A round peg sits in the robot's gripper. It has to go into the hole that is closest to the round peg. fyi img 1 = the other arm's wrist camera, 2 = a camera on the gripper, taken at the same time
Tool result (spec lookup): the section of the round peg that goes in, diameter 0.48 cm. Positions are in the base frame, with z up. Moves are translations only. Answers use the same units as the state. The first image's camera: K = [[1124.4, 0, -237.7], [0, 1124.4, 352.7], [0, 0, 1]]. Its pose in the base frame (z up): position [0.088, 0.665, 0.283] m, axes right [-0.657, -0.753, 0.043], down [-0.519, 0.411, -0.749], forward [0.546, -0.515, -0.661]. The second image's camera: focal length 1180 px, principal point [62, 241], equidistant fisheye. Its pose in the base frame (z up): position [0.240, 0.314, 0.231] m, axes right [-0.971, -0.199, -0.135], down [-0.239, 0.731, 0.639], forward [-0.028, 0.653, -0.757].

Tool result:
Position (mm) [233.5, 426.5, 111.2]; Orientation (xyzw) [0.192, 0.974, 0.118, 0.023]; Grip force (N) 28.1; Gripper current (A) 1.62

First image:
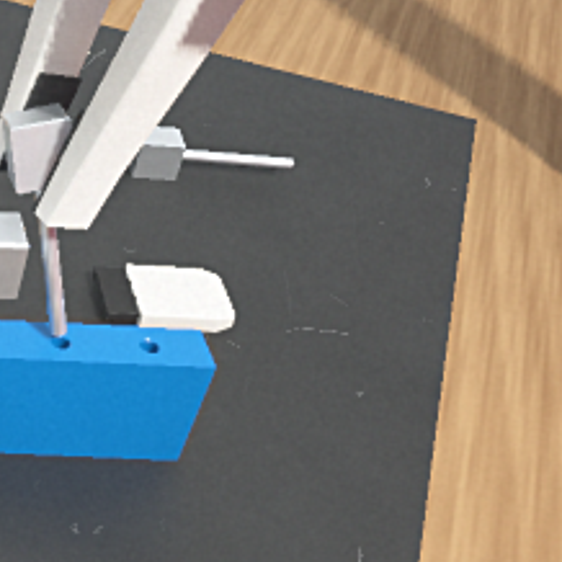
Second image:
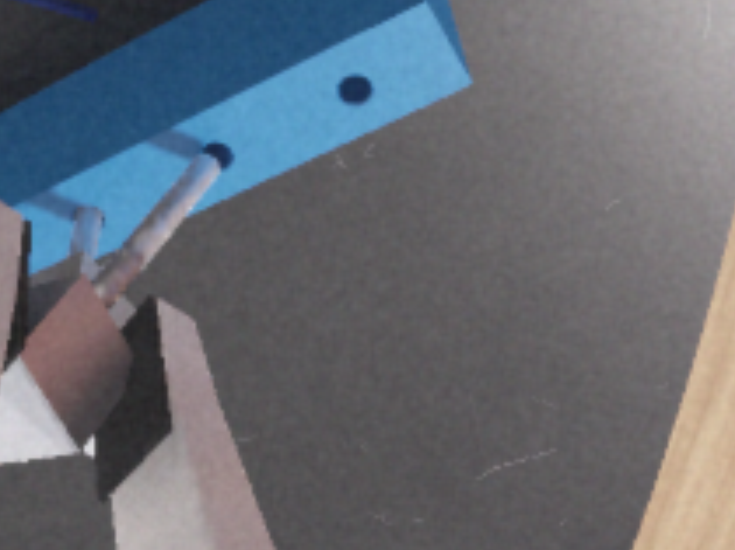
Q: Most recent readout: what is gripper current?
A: 1.62 A
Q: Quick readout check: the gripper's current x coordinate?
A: 233.5 mm
